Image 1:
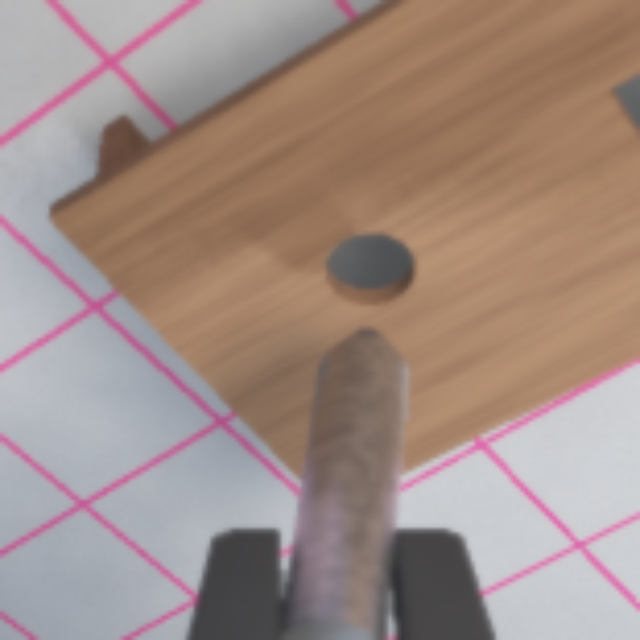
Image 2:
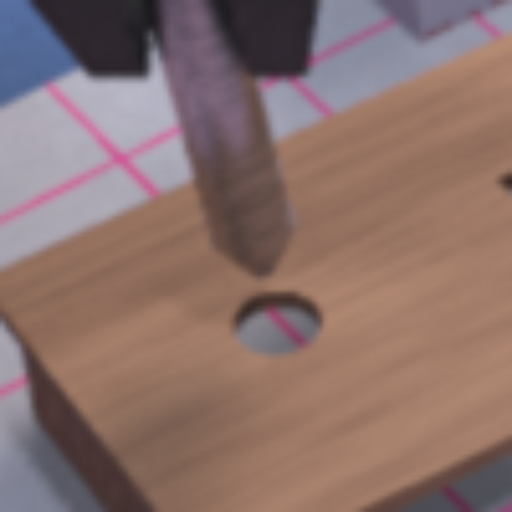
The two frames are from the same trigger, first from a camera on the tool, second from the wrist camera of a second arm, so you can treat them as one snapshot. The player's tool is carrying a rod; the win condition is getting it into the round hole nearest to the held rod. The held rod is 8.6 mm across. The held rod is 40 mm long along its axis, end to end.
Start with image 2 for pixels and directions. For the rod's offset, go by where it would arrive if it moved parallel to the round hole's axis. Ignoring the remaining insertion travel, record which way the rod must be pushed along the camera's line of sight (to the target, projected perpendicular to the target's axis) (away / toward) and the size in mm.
Away, 1.3 mm
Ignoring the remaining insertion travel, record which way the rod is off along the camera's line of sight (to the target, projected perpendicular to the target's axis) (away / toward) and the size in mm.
Toward, 1.3 mm
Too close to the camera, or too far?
Too close.
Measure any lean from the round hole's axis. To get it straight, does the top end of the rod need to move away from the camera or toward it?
Toward
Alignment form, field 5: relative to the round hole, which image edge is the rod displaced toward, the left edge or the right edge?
Left edge
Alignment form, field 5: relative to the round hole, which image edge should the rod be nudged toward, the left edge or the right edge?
Right edge
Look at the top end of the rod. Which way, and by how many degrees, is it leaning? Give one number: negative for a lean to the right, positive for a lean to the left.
+6.3°
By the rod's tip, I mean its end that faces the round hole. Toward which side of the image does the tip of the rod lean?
Right
